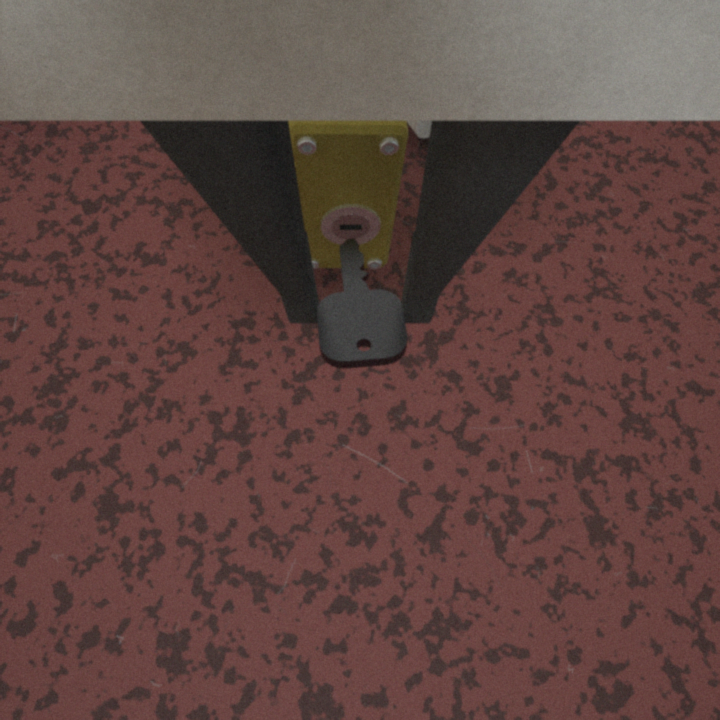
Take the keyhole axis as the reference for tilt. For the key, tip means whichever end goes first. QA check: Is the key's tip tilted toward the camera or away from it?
The tip is tilted 9° away from the camera.
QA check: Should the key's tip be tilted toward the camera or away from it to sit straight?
The tip should be tilted 9° toward the camera.
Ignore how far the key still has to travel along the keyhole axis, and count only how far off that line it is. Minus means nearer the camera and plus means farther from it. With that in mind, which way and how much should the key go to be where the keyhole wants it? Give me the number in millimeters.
+16 mm
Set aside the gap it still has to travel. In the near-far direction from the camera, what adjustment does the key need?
Move it farther from the camera.
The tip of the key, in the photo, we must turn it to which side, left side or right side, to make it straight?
right
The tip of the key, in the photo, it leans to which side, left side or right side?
left
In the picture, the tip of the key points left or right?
left
